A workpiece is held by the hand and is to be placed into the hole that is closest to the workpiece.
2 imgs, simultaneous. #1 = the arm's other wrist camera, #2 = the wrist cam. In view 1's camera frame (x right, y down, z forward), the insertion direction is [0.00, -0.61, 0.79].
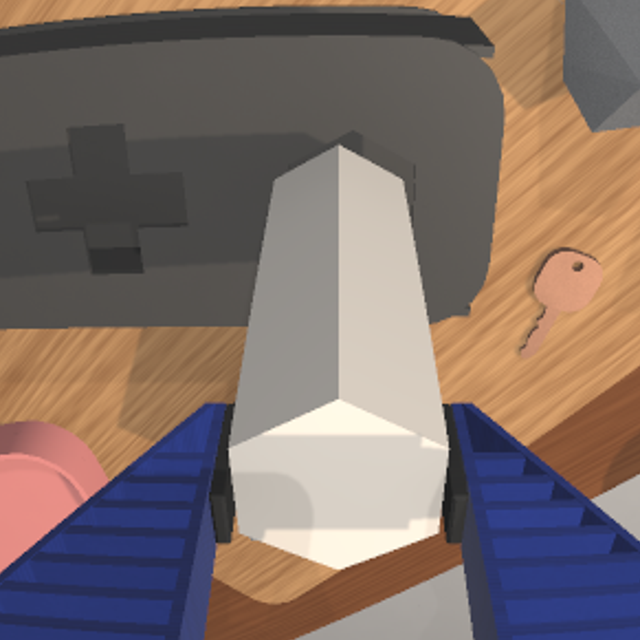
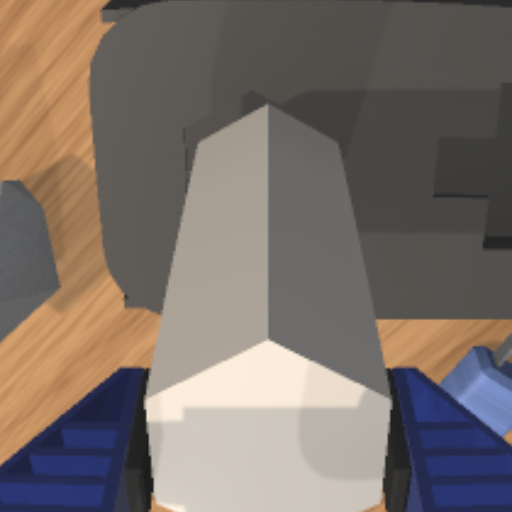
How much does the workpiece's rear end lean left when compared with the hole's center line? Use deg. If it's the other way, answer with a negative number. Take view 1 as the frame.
0.0

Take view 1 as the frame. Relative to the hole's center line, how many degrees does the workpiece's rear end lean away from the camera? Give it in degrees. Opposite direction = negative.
0.0
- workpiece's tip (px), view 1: (338, 212)
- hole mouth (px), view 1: (352, 197)
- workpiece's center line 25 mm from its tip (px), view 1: (338, 262)
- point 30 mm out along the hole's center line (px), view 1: (354, 253)
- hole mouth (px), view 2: (253, 164)
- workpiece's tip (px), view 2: (268, 179)
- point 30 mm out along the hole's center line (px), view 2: (250, 218)
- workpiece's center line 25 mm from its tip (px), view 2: (268, 227)
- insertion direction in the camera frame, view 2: [0.00, -0.54, 0.84]
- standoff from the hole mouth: 9.0 mm
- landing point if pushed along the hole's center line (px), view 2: (268, 164)
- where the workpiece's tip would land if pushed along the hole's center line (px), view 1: (338, 197)
